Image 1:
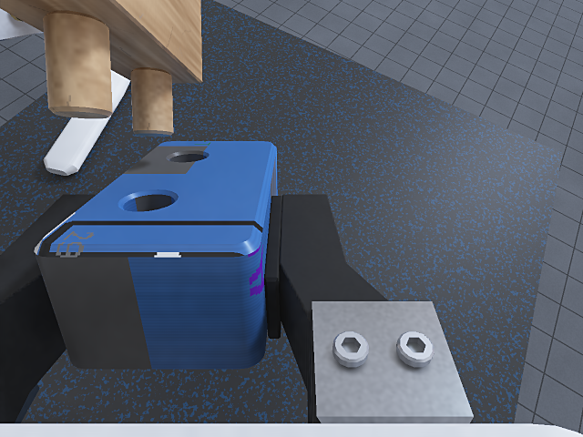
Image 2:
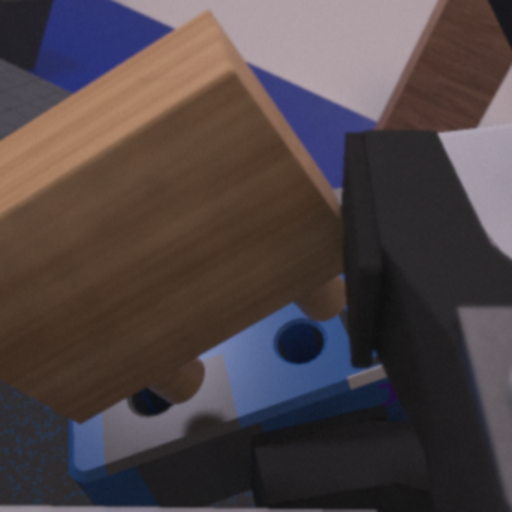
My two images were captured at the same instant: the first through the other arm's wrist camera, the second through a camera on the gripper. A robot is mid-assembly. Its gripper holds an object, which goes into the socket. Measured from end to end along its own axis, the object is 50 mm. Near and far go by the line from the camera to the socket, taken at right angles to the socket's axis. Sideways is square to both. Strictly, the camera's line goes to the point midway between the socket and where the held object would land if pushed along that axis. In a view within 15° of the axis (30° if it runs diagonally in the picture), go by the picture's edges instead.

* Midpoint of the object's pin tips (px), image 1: [124, 127]
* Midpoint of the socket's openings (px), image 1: [171, 174]
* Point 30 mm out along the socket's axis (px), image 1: [148, 14]
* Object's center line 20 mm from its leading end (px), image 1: [120, 13]
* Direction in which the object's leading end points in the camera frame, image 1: [0.00, 0.99, 0.10]
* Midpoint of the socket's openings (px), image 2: [228, 365]
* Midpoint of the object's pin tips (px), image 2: [255, 341]
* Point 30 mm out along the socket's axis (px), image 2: [187, 254]
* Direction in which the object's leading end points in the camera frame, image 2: [0.46, 0.64, 0.61]
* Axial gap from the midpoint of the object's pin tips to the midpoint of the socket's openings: 11.3 mm
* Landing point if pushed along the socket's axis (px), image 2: [267, 378]
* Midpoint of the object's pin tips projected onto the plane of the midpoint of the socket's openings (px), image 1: [135, 184]

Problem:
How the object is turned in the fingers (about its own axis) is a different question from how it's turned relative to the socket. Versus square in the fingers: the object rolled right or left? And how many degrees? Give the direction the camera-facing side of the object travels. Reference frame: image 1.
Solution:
Right, 17.7 degrees

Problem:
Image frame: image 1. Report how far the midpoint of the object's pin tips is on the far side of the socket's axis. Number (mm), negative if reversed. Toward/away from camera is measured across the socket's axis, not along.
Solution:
-3.7

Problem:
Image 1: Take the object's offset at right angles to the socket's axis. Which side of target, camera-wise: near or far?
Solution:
Near.

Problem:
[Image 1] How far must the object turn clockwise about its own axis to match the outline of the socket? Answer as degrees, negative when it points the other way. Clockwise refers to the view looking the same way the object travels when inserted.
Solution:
-1.1

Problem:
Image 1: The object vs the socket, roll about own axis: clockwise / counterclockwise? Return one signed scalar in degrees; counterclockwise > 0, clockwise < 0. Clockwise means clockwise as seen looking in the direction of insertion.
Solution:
-1.1

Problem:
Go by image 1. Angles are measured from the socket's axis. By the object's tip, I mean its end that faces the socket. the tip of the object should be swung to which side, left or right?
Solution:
right

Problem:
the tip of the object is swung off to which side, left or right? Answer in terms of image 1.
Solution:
left

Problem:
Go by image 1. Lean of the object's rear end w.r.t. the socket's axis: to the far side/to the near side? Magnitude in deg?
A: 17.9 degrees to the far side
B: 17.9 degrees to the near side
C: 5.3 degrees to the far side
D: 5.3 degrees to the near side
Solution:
A

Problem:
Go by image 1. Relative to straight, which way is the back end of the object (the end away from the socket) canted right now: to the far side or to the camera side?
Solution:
Far side
